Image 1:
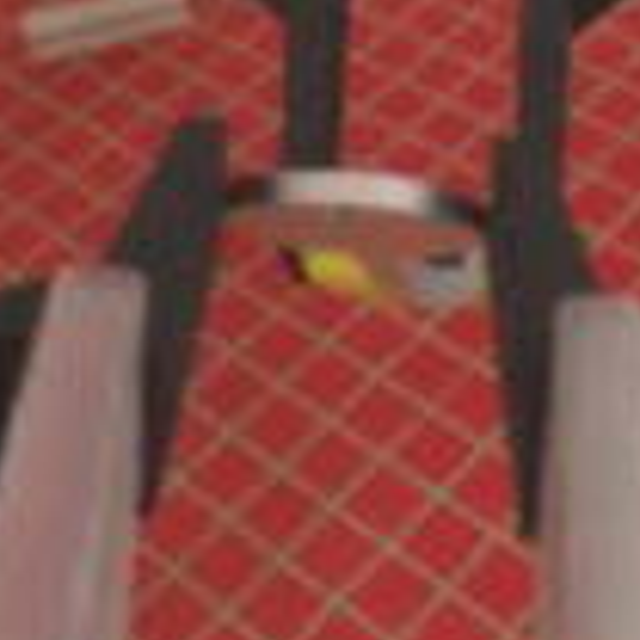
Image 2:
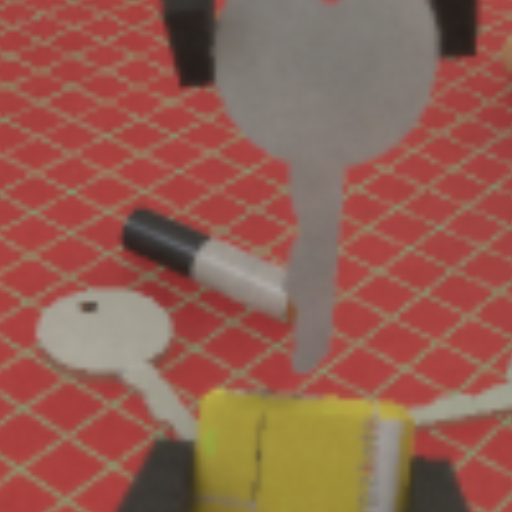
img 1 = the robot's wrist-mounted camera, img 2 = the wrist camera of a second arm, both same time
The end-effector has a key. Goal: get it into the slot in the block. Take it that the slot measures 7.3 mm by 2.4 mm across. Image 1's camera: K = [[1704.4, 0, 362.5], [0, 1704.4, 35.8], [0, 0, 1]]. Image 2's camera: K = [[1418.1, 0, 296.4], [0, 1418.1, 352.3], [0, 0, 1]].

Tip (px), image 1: (408, 284)
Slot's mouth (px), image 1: (437, 257)
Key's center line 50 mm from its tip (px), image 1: (336, 193)
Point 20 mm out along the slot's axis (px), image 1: (414, 241)
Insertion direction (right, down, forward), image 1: [0.18, 0.21, 0.96]
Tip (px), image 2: (301, 371)
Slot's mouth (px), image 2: (273, 393)
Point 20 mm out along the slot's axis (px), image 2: (286, 231)
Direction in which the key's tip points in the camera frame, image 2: [-0.08, 0.99, 0.13]
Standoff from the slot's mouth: 2.9 mm
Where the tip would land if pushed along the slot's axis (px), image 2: (299, 394)
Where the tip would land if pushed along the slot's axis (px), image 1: (412, 286)
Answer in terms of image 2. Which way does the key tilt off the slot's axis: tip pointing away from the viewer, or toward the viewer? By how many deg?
Away, 6°
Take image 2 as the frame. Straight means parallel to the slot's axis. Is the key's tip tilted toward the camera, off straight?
No.
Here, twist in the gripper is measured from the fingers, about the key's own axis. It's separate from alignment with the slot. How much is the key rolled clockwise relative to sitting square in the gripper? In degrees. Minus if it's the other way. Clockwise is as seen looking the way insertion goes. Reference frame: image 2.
2
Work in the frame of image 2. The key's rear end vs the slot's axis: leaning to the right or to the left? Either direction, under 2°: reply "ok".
ok
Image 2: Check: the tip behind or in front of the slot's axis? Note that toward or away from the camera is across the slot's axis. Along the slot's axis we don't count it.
Behind
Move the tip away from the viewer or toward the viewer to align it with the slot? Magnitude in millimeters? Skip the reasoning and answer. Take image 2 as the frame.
Toward, 3.6 mm
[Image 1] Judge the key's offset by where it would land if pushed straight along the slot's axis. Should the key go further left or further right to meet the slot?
right
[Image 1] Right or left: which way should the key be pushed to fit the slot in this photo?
It should be pushed to the right.
